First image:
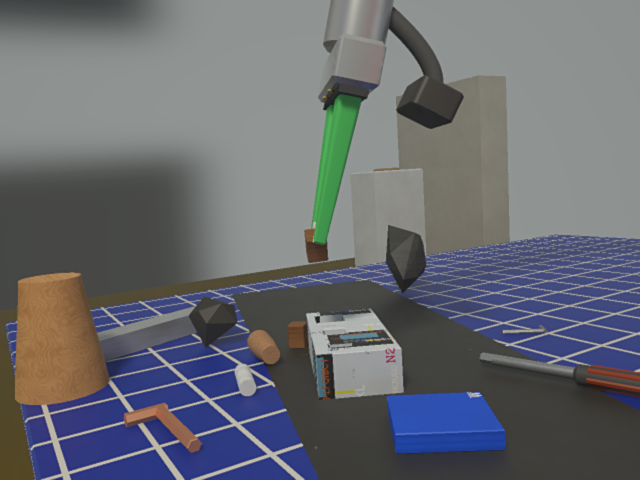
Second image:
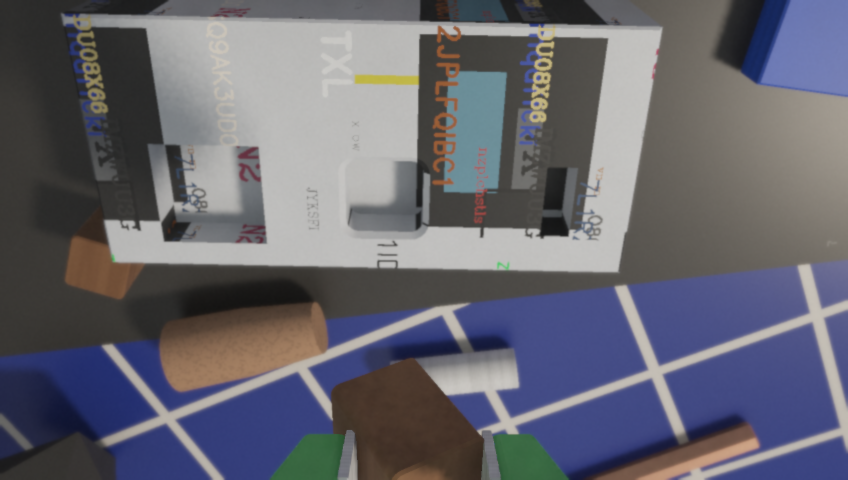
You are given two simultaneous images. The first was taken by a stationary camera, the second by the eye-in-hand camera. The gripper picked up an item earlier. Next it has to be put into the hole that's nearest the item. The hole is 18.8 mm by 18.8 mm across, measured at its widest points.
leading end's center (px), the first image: (317, 256)
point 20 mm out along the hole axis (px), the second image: (379, 238)
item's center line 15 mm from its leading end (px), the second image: (417, 463)
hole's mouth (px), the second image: (384, 199)

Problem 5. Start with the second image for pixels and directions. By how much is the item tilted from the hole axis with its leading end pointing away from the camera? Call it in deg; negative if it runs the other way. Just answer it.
0
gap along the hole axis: 62.3 mm
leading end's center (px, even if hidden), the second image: (374, 404)
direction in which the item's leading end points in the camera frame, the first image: [0.07, 0.79, 0.61]

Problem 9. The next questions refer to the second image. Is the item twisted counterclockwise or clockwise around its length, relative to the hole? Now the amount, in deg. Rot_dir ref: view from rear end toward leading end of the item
counterclockwise, 1 degree
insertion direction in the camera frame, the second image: [0.01, -0.48, 0.87]

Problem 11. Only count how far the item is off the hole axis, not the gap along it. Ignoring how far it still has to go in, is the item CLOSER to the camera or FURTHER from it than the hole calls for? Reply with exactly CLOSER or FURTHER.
FURTHER

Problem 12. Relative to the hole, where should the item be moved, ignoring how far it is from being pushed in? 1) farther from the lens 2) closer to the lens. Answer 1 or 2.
2
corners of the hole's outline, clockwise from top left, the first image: (321, 328), (344, 327), (347, 332), (323, 334)
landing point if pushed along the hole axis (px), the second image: (388, 236)

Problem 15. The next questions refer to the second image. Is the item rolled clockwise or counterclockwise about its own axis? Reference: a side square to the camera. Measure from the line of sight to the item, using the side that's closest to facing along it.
clockwise
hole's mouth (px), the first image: (334, 330)
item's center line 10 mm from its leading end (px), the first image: (316, 246)

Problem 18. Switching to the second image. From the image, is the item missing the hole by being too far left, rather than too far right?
No
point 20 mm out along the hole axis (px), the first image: (332, 306)
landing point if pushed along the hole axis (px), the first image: (322, 332)

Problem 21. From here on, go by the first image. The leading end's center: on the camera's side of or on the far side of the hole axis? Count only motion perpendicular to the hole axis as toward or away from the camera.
camera's side

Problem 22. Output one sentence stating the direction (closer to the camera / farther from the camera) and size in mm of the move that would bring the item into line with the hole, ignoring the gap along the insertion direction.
Move it 1.9 mm farther from the camera.
